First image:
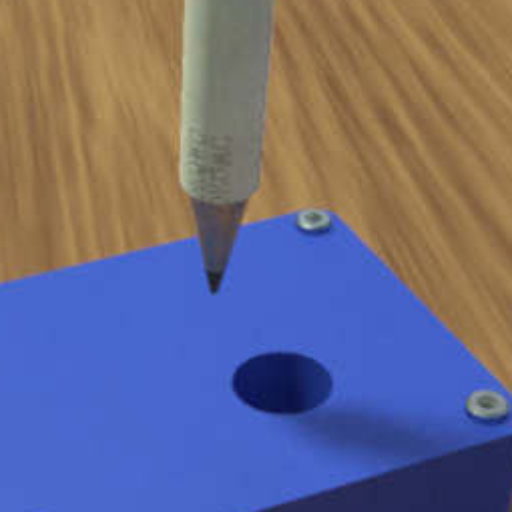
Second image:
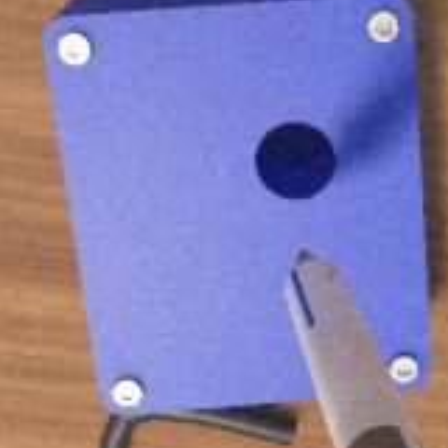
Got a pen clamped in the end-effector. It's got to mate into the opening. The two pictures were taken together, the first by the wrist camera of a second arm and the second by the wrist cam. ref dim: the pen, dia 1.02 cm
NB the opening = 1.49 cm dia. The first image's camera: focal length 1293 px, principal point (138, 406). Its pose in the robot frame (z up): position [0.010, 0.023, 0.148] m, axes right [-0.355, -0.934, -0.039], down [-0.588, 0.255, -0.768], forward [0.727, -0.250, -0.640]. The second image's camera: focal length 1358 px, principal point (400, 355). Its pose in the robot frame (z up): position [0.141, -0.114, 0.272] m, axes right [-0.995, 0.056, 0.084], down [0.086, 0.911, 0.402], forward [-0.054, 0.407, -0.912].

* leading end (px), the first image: (213, 291)
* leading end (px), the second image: (301, 252)
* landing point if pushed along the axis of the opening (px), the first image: (214, 400)
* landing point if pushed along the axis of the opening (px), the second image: (300, 217)
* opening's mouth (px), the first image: (282, 382)
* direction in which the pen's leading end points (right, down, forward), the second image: [-0.19, -0.39, 0.90]
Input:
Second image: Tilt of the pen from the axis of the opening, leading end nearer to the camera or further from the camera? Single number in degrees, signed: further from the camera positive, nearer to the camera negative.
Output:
0.3
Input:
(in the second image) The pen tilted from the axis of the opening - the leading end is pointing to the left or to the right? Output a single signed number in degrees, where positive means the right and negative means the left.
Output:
-6.2
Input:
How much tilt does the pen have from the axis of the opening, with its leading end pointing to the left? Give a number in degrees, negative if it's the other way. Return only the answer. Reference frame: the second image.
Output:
6.2
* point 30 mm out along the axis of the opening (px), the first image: (289, 206)
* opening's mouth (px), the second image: (295, 161)
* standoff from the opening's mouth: 19.2 mm
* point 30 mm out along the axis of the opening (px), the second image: (298, 211)
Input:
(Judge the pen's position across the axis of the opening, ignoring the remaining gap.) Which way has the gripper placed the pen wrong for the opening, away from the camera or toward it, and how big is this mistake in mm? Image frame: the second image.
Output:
Away from the camera, 10.9 mm.
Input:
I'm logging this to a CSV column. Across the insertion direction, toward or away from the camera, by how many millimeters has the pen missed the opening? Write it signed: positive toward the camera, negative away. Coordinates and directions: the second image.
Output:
-10.9
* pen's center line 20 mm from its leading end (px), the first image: (220, 169)
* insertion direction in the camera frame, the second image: [-0.08, -0.40, 0.91]
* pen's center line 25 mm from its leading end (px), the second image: (321, 303)
